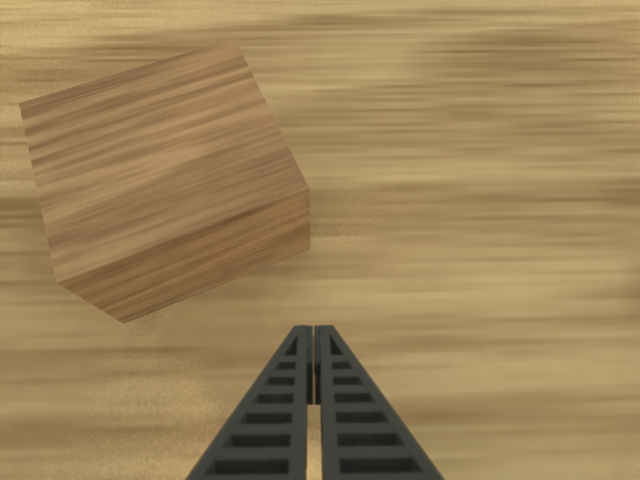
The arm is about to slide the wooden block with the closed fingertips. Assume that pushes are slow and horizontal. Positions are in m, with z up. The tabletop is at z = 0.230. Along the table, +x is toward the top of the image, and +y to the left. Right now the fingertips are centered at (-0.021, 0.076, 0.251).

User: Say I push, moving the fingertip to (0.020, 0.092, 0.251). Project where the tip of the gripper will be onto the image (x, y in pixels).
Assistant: (257, 197)

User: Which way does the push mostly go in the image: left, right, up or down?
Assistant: up

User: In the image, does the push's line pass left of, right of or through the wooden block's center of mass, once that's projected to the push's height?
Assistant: Right of it

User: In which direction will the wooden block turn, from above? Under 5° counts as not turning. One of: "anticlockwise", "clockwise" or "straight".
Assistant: anticlockwise
